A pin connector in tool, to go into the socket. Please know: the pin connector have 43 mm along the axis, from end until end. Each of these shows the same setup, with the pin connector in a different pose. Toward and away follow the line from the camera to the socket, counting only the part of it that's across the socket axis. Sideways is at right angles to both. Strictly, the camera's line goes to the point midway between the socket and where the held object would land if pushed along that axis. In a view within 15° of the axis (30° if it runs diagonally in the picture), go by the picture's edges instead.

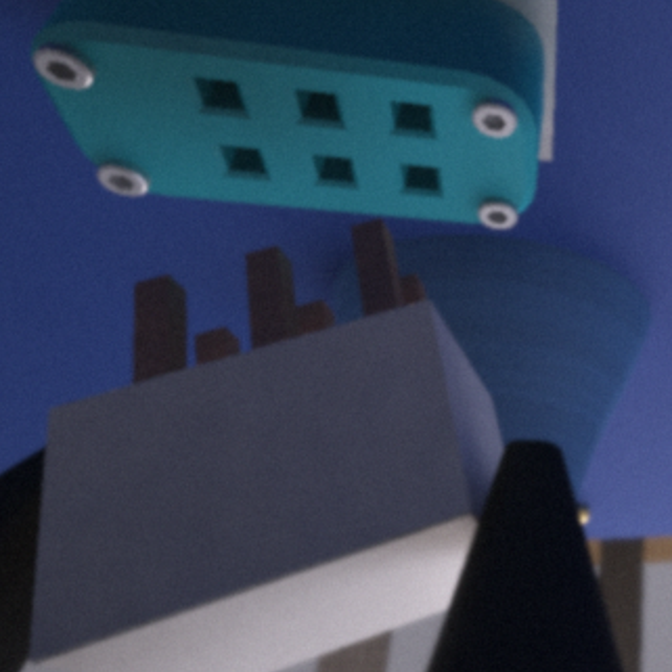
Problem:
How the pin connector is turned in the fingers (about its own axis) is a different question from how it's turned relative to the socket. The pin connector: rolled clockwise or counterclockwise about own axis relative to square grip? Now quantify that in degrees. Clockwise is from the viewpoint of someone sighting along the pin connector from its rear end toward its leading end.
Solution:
clockwise, 1°

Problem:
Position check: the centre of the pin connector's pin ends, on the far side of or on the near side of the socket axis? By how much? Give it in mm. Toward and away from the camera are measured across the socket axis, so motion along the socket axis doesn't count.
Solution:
far side, 1.1 mm

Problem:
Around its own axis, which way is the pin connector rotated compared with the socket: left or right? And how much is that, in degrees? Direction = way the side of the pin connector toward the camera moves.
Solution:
left, 13°
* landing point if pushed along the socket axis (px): (336, 151)
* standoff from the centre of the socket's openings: 24.6 mm

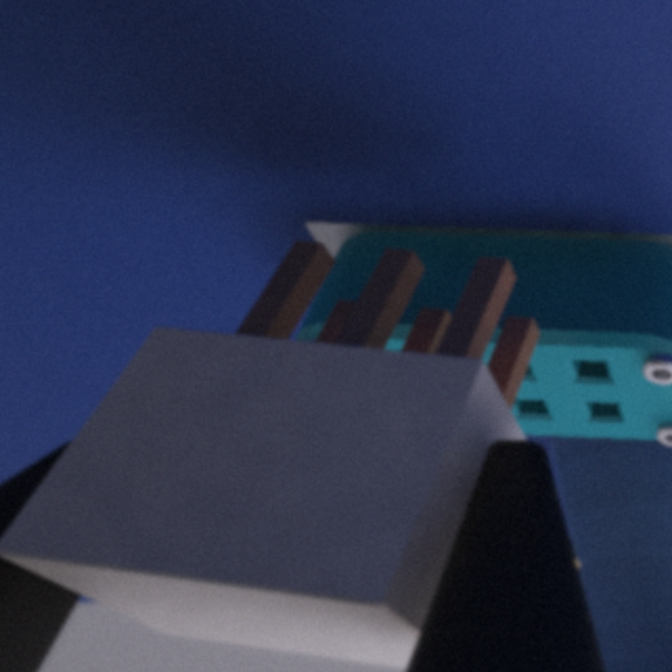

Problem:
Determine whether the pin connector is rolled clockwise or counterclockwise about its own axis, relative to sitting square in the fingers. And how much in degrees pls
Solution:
counterclockwise, 2°

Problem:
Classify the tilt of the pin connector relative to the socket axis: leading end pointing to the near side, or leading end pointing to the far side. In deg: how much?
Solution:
near side, 2°

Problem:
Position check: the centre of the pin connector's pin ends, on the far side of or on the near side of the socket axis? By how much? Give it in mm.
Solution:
near side, 21.8 mm

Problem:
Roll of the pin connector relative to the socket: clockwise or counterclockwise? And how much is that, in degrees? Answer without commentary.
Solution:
counterclockwise, 2°
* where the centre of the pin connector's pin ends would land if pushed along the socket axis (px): (426, 280)
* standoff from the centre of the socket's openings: 1.4 mm

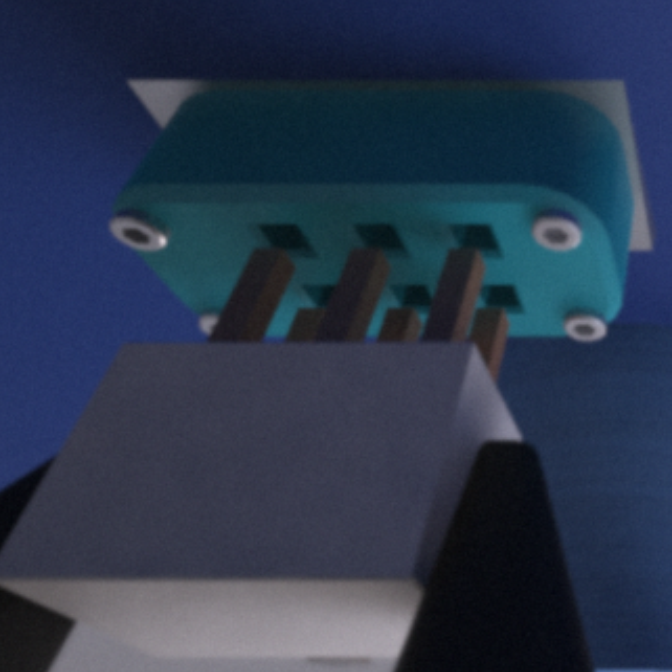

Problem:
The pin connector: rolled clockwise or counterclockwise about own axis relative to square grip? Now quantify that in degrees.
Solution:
0°

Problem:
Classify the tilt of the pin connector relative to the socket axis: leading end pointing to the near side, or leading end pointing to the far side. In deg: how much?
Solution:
0°

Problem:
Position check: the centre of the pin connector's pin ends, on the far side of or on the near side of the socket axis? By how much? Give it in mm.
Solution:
0.0 mm

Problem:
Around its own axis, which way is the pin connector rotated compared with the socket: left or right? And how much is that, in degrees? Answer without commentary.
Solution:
0°
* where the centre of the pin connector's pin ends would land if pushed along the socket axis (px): (395, 271)
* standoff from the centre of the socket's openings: 2.8 mm

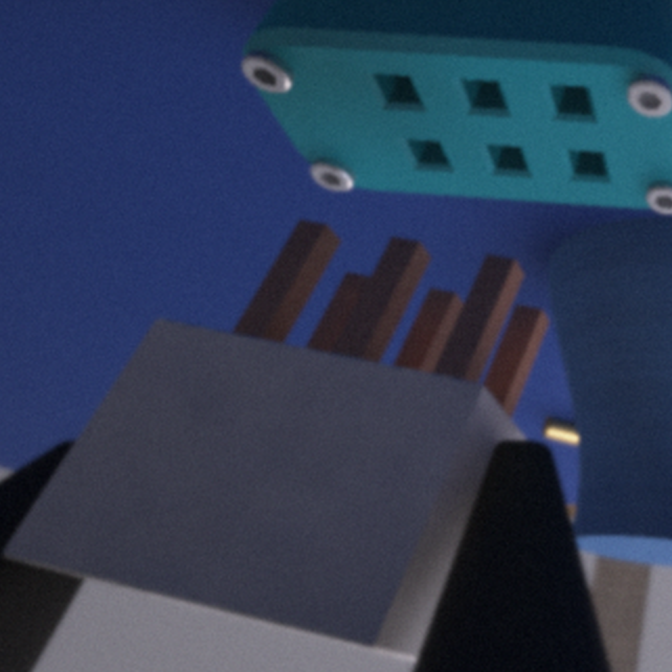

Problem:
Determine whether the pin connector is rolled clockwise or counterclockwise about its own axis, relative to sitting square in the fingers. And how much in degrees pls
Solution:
counterclockwise, 1°

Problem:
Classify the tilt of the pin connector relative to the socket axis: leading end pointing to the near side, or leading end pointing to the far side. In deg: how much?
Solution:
near side, 8°

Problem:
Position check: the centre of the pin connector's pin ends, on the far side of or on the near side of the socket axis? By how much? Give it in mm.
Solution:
far side, 2.5 mm

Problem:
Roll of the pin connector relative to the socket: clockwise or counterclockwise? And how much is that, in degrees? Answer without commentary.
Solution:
0°
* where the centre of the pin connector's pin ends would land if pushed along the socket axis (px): (484, 139)
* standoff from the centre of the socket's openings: 23.9 mm

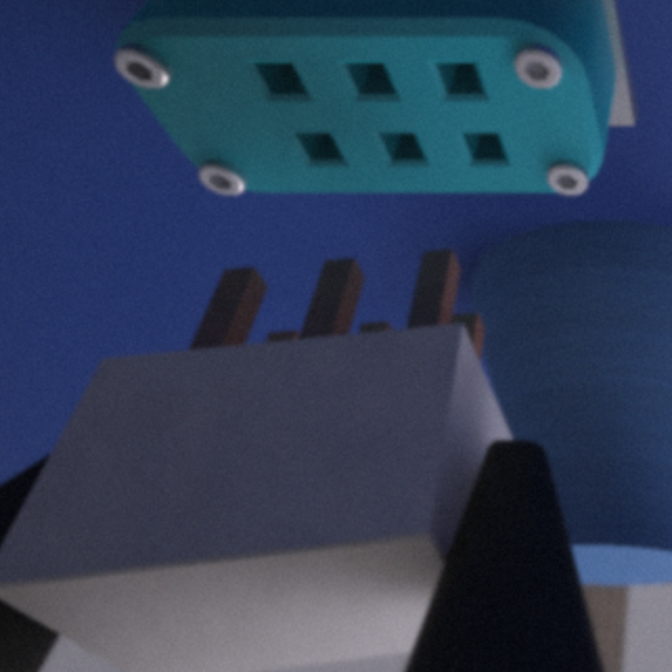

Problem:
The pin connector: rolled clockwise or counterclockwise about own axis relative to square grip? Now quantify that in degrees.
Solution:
0°

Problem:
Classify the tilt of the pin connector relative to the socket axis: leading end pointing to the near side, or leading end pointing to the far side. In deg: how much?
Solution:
far side, 8°

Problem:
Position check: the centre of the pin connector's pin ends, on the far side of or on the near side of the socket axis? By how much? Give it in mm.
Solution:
far side, 9.4 mm

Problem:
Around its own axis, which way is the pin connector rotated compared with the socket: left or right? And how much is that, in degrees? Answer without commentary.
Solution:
0°
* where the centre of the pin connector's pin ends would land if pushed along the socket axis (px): (410, 176)
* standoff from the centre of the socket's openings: 23.9 mm

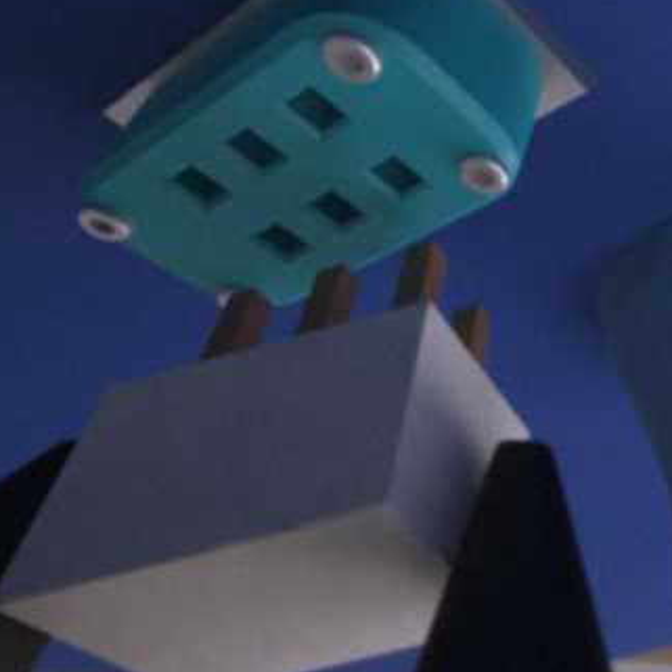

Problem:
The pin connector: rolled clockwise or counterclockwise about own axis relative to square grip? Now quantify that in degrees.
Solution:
counterclockwise, 13°

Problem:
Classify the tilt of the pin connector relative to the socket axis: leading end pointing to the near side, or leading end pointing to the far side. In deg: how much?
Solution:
far side, 10°

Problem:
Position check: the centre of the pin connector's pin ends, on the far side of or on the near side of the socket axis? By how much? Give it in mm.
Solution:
far side, 4.9 mm

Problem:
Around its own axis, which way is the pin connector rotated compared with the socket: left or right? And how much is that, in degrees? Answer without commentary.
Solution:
right, 19°
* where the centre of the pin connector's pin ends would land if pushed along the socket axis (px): (390, 248)
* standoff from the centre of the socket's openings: 11.0 mm

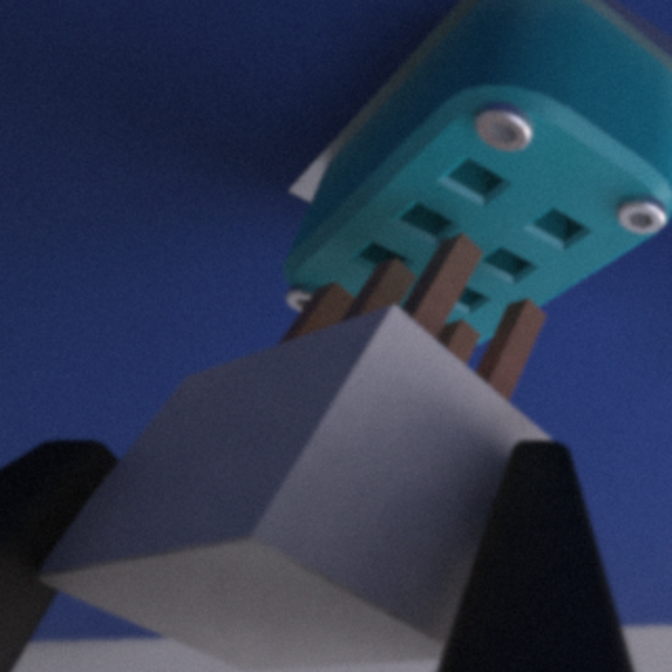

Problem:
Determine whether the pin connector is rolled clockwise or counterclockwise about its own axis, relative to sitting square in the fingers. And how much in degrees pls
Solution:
counterclockwise, 29°

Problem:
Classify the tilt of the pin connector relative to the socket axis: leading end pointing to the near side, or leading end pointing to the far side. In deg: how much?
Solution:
far side, 5°

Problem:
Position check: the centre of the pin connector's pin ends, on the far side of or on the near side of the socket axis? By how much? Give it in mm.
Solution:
far side, 4.9 mm

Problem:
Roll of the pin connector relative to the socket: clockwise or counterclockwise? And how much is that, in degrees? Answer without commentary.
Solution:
clockwise, 13°
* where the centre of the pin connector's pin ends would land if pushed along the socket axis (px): (443, 260)
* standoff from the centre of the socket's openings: 6.8 mm

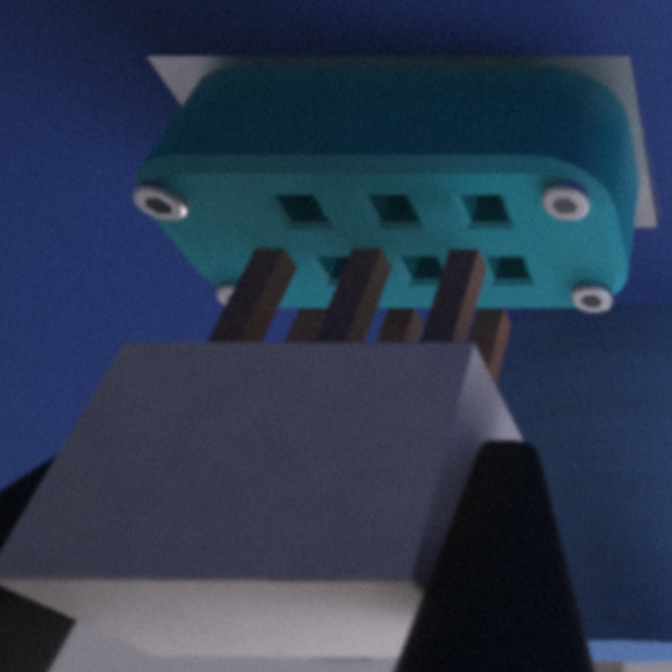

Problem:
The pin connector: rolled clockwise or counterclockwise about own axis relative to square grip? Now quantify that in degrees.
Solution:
0°

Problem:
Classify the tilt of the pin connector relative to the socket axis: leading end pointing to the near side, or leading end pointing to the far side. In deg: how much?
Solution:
0°

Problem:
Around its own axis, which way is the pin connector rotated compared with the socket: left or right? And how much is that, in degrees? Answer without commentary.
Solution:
0°
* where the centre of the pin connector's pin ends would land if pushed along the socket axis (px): (406, 242)
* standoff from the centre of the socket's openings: 8.0 mm
